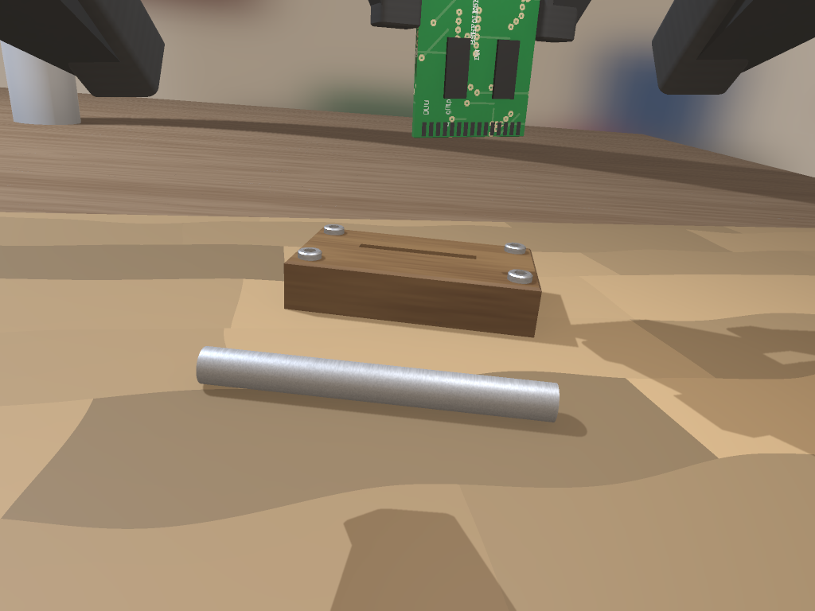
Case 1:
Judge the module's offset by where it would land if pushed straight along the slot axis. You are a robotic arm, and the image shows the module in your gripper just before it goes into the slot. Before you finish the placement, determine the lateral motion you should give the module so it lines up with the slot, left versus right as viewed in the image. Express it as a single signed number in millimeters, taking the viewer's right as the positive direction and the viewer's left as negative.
-11.6 mm
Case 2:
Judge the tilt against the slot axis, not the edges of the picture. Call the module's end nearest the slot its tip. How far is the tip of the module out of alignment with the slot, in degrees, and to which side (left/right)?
1.7 degrees, right
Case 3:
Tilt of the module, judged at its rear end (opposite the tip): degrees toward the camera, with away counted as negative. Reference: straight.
2.7°
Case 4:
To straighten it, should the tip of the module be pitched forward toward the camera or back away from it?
The tip should be pitched forward toward the camera.
